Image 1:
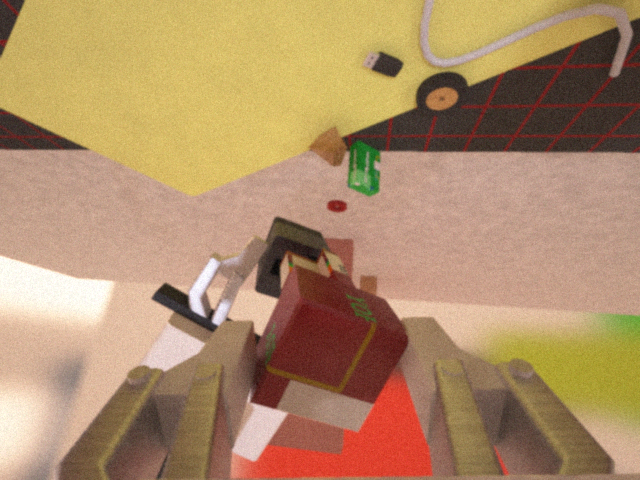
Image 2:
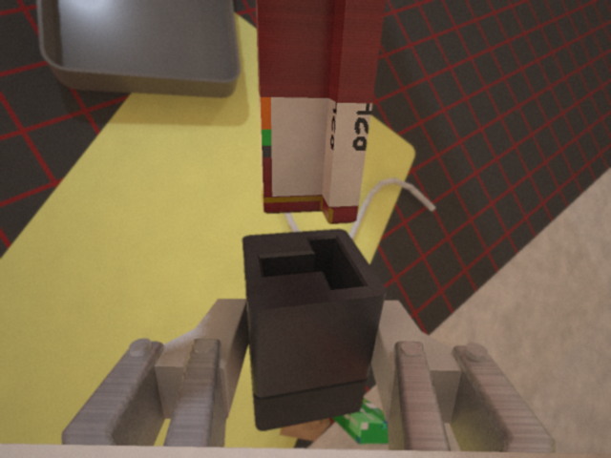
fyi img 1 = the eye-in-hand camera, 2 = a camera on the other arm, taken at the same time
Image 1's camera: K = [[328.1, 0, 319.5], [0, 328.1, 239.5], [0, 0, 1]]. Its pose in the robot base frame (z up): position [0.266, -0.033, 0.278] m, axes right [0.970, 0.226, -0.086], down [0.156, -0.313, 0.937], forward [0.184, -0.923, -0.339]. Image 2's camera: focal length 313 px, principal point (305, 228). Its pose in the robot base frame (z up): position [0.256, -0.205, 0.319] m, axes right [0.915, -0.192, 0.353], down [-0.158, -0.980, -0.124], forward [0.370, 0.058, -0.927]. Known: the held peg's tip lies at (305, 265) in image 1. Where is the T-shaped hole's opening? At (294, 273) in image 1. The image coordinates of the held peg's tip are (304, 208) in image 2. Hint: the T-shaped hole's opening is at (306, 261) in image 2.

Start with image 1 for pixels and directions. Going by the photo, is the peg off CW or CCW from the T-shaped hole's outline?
It's off 2° CW.

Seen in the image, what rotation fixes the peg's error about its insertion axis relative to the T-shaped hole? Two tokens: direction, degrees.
anticlockwise 2

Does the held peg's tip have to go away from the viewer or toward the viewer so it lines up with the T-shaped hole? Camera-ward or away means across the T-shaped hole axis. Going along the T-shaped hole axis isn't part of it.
Away

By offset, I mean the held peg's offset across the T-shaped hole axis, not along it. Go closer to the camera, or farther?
Farther.

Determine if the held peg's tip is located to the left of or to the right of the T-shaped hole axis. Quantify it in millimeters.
6.4 mm right

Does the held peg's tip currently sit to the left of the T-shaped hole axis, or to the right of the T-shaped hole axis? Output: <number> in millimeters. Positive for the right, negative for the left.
+6.4
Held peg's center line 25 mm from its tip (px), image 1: (310, 285)
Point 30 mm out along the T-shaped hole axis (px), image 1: (298, 297)
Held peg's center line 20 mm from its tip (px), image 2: (306, 139)
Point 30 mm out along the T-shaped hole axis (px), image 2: (312, 157)
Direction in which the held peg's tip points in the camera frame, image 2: [-0.04, 0.87, 0.48]
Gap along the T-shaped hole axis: 11.9 mm
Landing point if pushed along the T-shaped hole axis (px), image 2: (302, 242)
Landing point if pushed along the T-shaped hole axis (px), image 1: (303, 257)
